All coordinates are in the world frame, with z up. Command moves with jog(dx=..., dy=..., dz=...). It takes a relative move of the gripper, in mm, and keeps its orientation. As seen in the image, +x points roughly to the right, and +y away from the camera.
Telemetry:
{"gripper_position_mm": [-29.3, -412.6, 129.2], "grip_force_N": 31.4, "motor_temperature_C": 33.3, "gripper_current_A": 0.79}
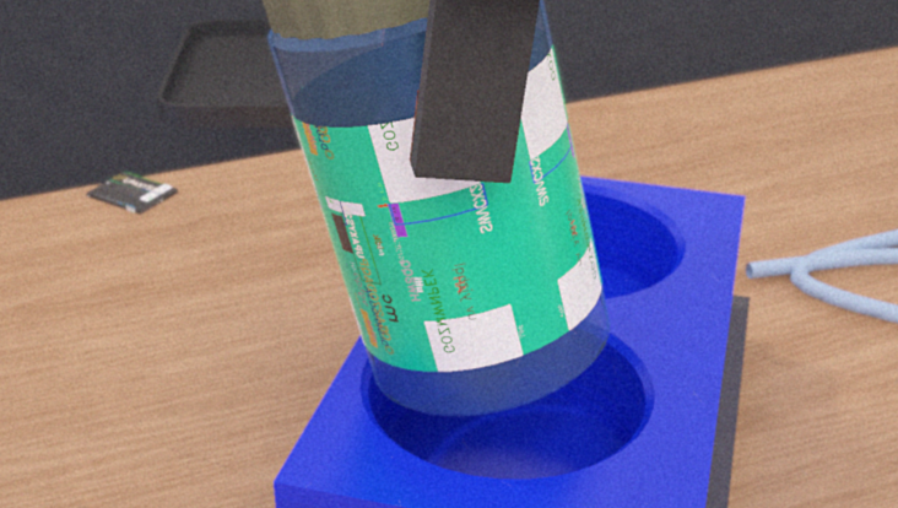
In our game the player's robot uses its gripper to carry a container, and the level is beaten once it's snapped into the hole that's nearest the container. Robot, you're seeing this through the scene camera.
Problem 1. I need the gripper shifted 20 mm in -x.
jog(dx=-20.0, dy=0.0, dz=0.0)

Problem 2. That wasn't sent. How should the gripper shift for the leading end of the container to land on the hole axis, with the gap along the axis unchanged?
jog(dx=3.7, dy=-3.9, dz=0.0)
